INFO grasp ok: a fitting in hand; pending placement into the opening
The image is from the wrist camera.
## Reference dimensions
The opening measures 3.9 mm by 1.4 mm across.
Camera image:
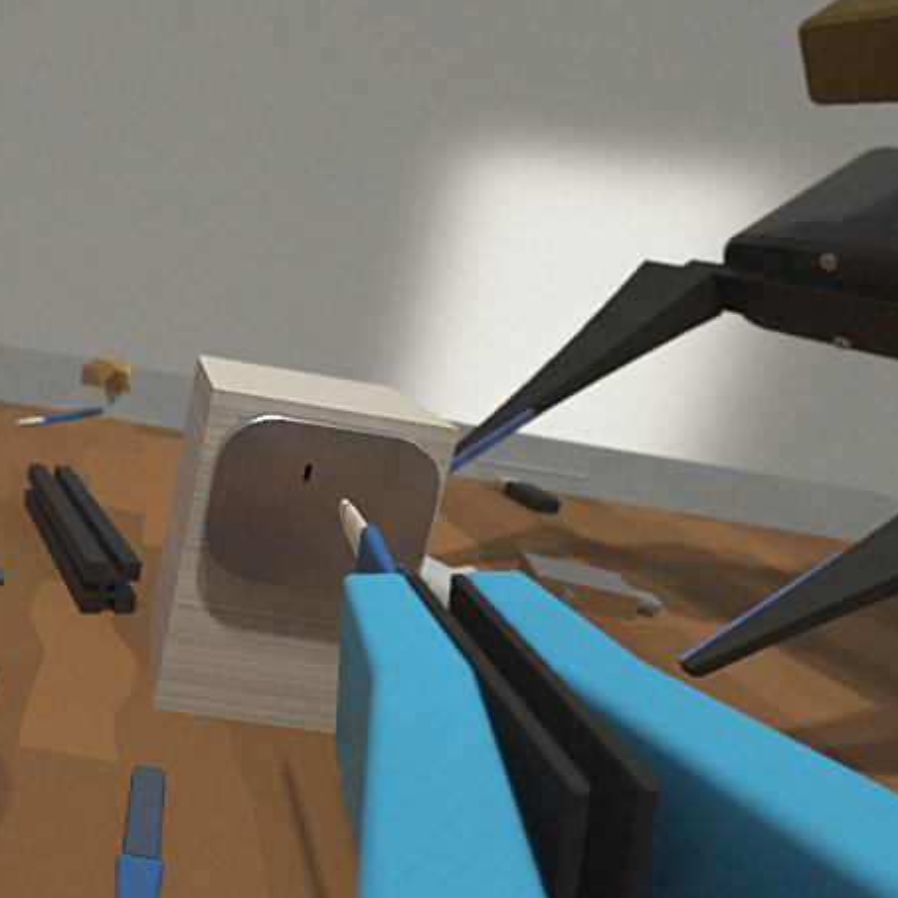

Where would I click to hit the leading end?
[342, 506]
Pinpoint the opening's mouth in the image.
[307, 473]
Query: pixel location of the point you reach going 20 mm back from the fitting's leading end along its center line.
[373, 561]
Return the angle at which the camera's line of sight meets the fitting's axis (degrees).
26 degrees
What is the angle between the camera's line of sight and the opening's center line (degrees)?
20 degrees
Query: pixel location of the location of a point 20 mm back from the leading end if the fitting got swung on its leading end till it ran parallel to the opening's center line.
[375, 552]
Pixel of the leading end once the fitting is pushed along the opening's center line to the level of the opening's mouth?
[307, 459]
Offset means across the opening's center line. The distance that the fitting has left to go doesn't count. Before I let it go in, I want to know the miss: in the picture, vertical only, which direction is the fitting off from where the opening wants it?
Up
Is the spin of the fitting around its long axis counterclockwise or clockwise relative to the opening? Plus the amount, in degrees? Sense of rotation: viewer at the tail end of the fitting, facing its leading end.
counterclockwise, 7 degrees
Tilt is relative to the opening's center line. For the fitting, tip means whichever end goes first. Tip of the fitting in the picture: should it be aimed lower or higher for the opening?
lower
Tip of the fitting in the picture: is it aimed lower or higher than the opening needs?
higher
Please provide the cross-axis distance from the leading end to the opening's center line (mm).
3 mm
